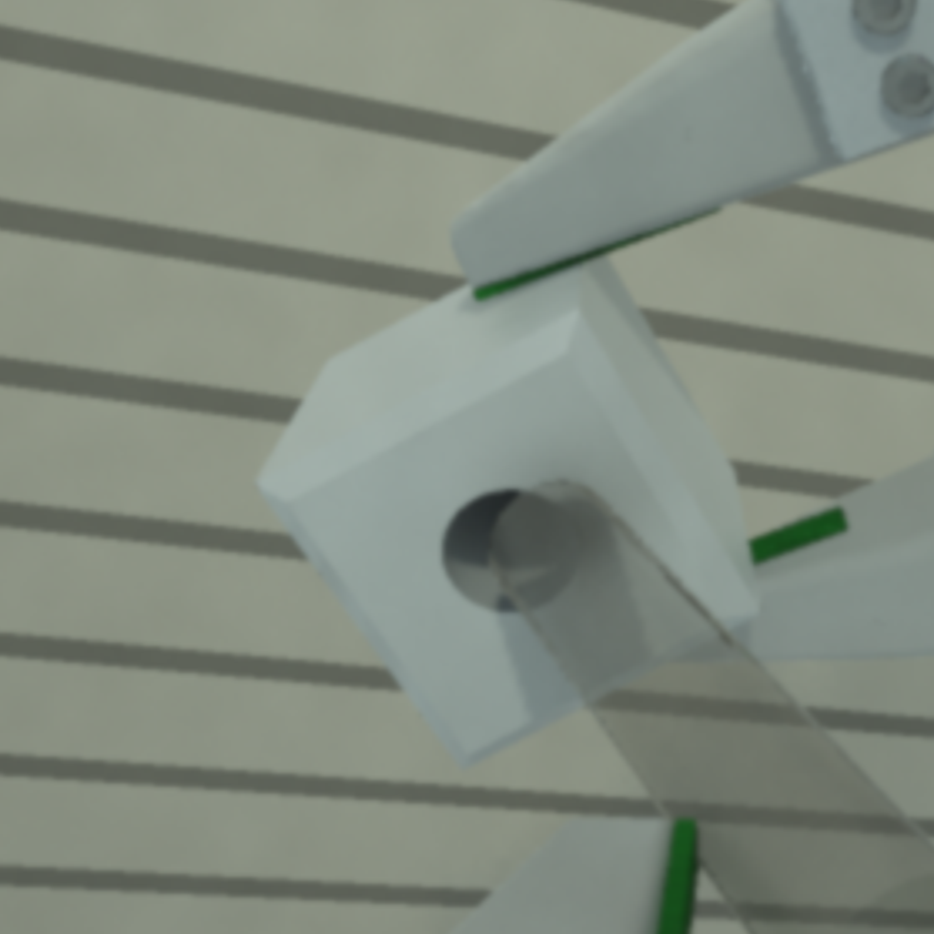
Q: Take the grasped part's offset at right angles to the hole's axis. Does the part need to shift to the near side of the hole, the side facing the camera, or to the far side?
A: far
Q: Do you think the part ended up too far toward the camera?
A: Yes
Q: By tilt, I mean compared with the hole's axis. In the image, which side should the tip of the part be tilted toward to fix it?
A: Right
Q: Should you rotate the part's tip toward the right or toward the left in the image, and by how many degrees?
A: Toward the right, 21°
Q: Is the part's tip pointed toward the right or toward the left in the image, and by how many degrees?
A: Toward the left, 21°
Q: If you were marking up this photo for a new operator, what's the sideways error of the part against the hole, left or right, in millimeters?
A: Right, 3.2 mm
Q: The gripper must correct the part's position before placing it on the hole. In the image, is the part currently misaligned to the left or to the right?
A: To the right
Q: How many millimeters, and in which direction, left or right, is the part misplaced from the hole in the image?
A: 3.2 mm, right
